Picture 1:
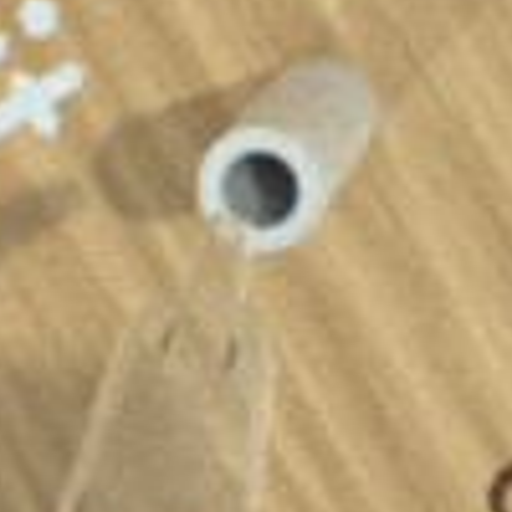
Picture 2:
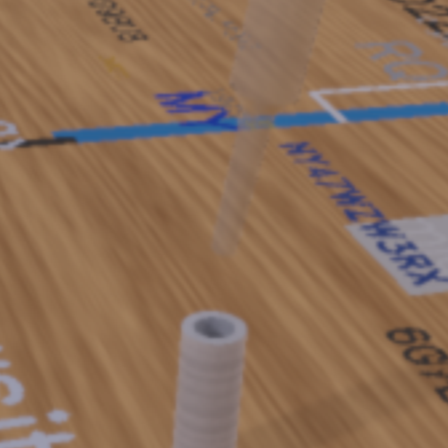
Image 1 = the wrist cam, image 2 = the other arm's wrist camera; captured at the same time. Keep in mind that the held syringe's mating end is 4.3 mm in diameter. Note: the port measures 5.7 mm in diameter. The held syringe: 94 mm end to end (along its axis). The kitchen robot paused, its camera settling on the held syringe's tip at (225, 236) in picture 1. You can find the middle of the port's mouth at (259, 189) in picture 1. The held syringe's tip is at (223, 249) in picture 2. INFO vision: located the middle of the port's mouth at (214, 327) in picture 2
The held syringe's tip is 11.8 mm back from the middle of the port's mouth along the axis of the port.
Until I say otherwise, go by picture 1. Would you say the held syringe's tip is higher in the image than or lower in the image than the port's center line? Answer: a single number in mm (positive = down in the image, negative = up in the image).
-0.1
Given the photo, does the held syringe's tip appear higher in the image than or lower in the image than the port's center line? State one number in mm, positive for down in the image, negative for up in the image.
-0.1
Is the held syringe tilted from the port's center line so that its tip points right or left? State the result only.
Left
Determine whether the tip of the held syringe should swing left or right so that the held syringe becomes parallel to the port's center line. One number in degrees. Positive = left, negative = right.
-9
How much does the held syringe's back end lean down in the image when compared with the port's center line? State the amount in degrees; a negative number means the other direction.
1
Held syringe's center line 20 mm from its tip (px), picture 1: (199, 346)
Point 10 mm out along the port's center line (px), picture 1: (227, 230)
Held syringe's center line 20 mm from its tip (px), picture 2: (257, 114)
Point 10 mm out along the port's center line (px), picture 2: (219, 261)
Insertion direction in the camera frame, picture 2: [-0.07, 0.92, 0.39]
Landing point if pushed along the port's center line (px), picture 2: (216, 327)
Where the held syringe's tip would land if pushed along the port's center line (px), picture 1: (263, 188)
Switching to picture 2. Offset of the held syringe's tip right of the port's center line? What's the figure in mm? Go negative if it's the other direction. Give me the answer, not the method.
0.3
